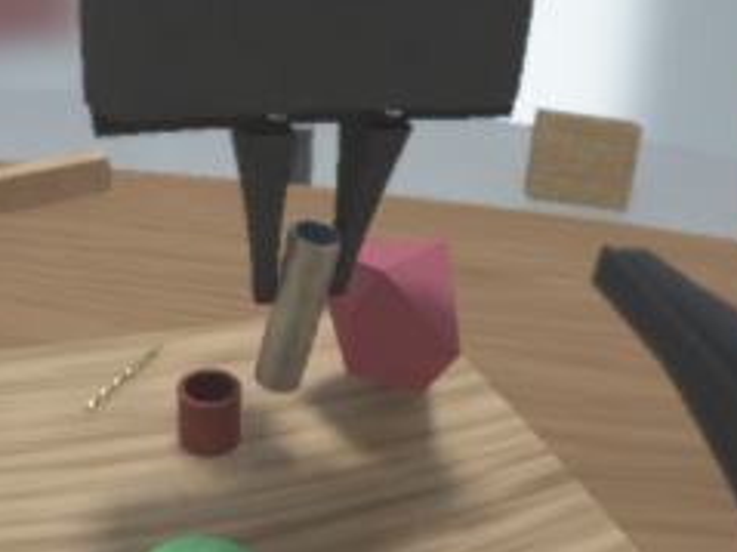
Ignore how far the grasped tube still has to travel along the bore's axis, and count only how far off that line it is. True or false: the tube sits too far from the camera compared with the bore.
False

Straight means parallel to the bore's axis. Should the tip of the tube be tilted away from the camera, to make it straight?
No

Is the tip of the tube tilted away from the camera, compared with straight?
Yes

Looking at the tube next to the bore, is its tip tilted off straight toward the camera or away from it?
Its tip is tilted off away from the camera.

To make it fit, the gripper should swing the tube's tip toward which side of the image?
Right

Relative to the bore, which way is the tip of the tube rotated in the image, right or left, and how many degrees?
Left, 8 degrees

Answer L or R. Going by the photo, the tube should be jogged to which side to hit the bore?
L
